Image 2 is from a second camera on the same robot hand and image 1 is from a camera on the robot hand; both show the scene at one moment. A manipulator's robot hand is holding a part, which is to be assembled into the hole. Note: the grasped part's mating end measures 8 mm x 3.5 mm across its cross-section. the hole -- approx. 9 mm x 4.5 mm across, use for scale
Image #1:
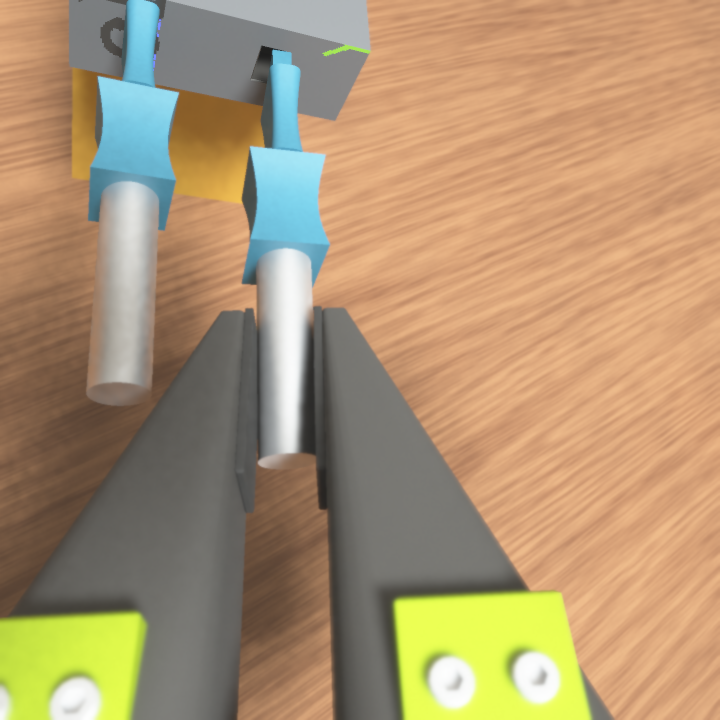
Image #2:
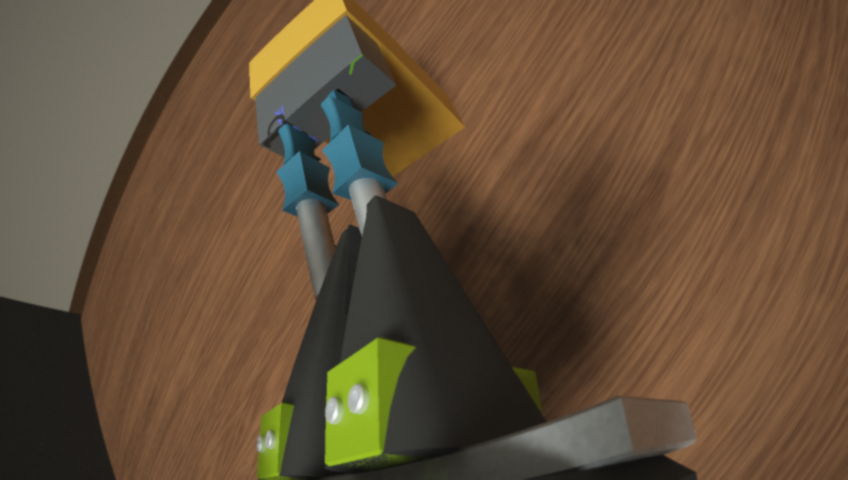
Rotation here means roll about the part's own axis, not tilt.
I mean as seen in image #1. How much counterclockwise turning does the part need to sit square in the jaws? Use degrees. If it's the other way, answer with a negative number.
12
